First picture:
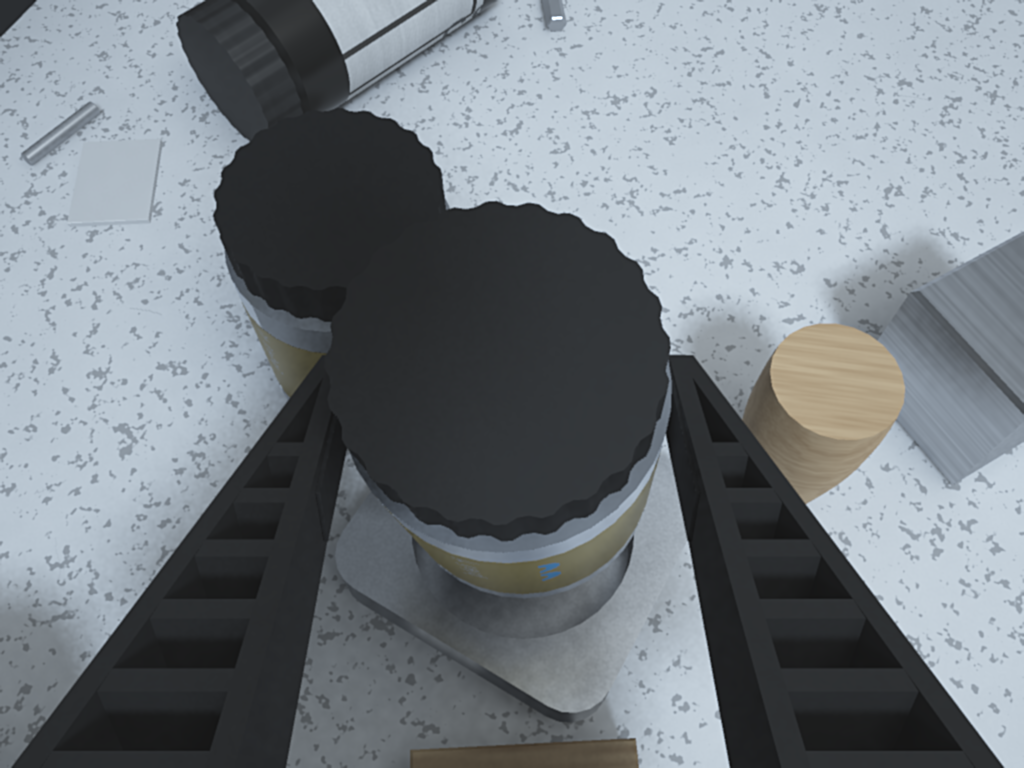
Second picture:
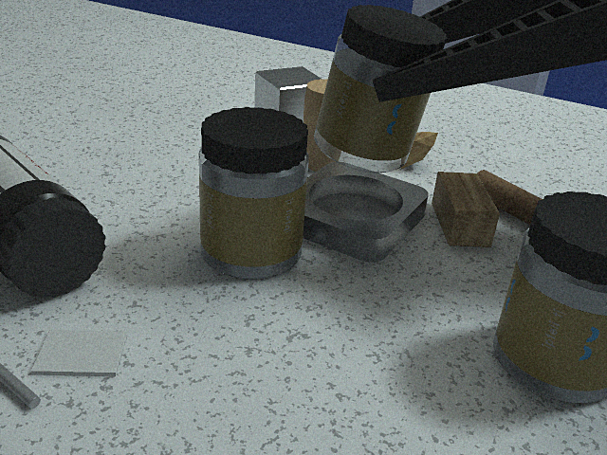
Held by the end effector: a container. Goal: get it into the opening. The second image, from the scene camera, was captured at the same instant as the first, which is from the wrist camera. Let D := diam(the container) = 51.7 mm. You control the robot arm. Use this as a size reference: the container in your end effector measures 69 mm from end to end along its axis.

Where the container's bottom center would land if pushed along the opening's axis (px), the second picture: x=354, y=196
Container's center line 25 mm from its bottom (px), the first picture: x=516, y=440
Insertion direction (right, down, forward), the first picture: [0.00, 0.47, 0.88]
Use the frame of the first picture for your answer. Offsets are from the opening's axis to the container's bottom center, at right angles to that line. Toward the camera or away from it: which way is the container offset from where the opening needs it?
Away
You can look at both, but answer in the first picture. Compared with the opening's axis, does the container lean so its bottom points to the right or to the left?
Right
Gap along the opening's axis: 29 mm
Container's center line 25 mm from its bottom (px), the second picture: x=372, y=106
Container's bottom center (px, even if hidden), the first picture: x=524, y=474
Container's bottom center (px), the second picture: x=360, y=148
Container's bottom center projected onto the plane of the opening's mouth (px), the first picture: x=522, y=521
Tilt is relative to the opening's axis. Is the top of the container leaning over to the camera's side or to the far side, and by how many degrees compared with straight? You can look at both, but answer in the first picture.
To the camera's side, 8 degrees.
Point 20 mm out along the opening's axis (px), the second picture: x=360, y=164
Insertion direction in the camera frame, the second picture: [-0.07, 0.86, 0.51]
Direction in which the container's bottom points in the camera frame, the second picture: [-0.21, 0.80, 0.57]
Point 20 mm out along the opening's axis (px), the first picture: x=524, y=495
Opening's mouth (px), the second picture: x=356, y=196
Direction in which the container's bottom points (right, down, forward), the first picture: [0.08, 0.34, 0.94]
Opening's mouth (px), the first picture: x=522, y=526
